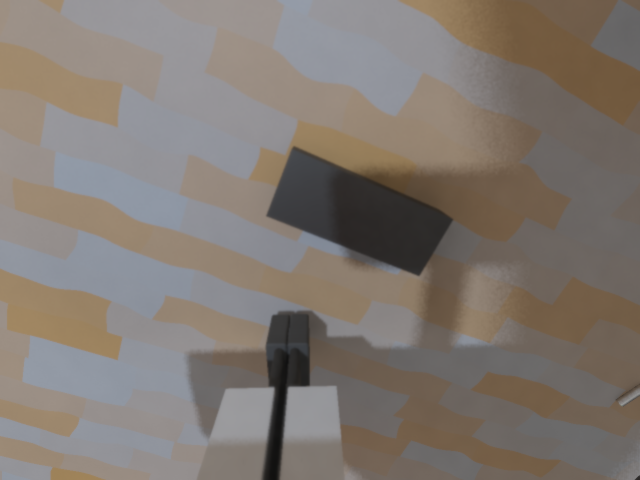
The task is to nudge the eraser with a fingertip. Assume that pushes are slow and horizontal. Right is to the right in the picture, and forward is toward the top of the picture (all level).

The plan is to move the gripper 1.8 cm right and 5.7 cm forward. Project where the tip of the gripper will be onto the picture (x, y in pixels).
[339, 201]

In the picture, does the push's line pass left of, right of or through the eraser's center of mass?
Left of it

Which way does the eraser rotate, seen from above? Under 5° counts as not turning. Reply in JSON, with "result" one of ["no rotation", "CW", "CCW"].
{"result": "CW"}
